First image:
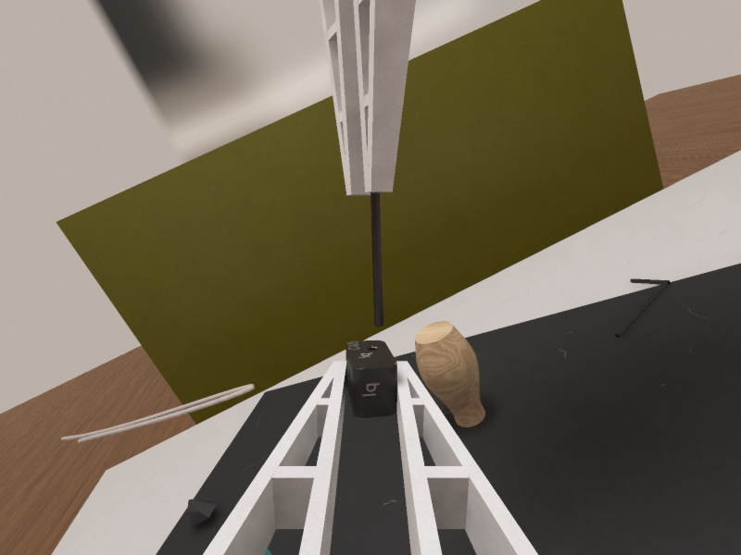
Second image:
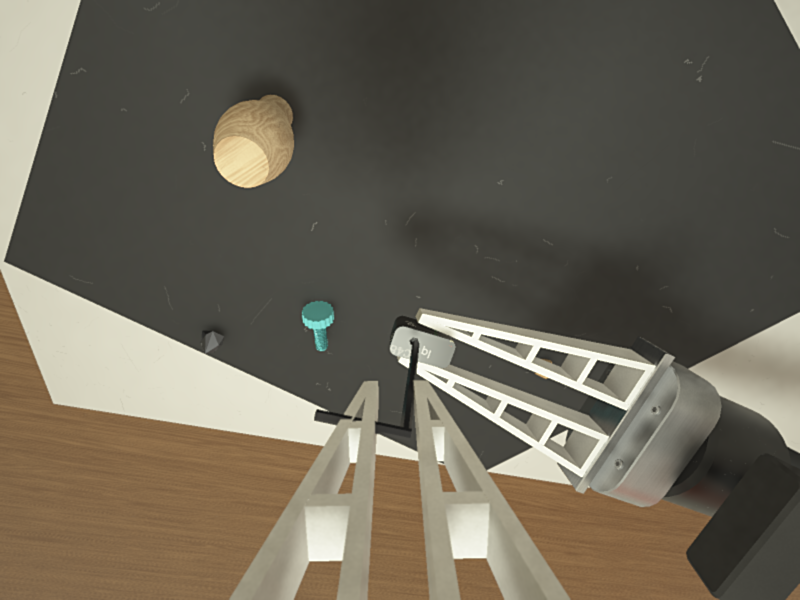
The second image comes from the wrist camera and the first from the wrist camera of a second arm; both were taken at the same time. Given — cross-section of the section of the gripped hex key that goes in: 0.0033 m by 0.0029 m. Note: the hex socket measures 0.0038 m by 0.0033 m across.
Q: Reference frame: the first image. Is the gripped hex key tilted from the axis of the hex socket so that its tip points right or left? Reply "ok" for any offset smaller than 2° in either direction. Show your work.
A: Tip at (379, 325)
30 mm back along its center line: (376, 240)
If it were straight, that would be at (377, 240)
The difference has a component of 1.5 px left
At about 2.89 px/mm, that's 1.5 / 2.89 = 0.5 mm
Its rear end leans asin(0.5 / 30) = 1° that way, so its tip points right
=> ok

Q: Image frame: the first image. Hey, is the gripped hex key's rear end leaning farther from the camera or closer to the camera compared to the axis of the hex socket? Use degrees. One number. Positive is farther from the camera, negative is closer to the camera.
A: 5

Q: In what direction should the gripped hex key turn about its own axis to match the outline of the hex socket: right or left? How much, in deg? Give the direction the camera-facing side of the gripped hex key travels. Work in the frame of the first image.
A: Unclear from this view: somewhere between 24° left and 9° right. A closer look or another angle would help.

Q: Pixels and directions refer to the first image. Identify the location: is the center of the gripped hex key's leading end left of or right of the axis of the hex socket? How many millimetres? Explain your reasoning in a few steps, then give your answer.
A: Tip at (379, 325), hex socket at (372, 348)
Gap along the axis ≈ 8.0 mm
Pushed straight in, it lands at (379, 347)
Its miss has a component of 6.9 px right
Scale that way ≈ 2.82 px/mm
Offset = 6.9 / 2.82 = 2.4 mm
=> Right, 2.4 mm
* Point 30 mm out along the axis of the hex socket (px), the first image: (371, 264)
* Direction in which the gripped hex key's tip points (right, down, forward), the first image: [0.03, 1.00, 0.05]
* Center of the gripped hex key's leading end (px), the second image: (415, 343)
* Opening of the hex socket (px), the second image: (414, 341)
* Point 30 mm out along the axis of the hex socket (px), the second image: (417, 369)
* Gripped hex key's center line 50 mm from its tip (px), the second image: (409, 395)
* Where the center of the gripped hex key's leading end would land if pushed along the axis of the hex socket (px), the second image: (415, 336)
